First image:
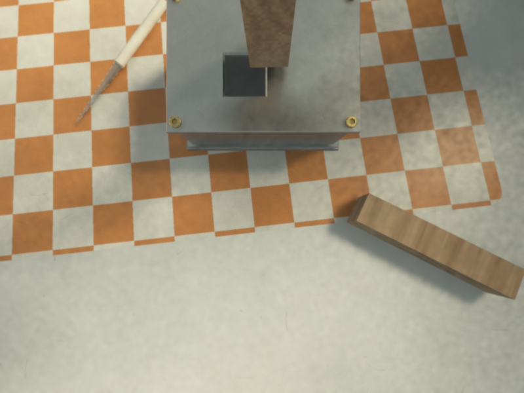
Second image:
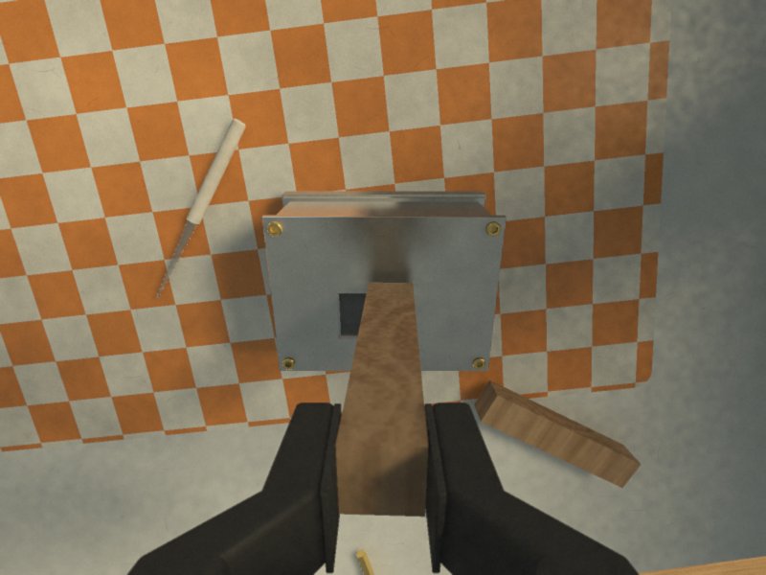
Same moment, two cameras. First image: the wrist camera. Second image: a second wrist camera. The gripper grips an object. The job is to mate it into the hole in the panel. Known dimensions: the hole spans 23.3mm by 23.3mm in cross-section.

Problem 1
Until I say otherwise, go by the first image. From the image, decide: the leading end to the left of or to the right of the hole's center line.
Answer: Right
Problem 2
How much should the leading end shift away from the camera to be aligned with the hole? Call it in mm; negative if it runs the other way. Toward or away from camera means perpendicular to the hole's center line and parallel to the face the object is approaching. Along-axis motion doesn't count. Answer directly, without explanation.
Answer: -10.2
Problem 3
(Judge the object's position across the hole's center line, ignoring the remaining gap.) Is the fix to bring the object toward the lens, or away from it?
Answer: Toward the lens, 10.2 mm.
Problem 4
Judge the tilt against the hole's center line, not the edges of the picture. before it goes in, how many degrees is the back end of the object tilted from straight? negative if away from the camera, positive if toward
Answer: -3°
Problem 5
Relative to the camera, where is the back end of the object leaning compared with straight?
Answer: Away from the camera
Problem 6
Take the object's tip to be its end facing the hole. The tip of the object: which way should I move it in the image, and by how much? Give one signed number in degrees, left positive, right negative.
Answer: 2°
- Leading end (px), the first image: [269, 48]
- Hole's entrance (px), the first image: [244, 74]
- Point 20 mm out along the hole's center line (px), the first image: [242, 55]
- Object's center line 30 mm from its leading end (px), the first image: [268, 5]
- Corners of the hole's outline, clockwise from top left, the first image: [224, 54], [265, 54], [265, 95], [224, 95]
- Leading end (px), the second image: [390, 303]
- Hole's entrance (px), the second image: [363, 316]
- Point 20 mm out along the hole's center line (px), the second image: [361, 336]
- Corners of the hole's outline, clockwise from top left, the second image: [338, 295], [386, 294], [386, 336], [340, 336]
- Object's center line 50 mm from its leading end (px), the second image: [387, 356]
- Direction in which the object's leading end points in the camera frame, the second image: [0.04, -0.35, 0.94]
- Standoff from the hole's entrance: 7.1 mm
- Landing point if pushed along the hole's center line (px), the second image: [390, 296]
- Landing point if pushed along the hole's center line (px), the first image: [268, 55]
